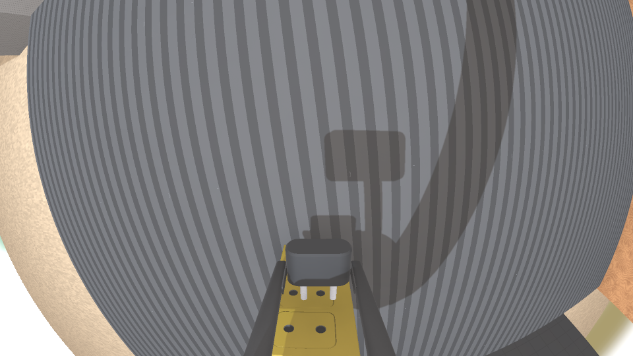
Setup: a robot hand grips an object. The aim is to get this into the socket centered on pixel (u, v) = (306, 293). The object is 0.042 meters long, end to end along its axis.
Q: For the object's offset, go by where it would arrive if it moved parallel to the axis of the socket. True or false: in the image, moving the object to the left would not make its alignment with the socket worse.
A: True

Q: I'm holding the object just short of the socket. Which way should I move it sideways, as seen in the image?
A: Left.

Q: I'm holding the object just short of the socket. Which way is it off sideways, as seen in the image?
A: Right.

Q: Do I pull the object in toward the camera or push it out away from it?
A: Push it out away from the camera, 9.2 mm.
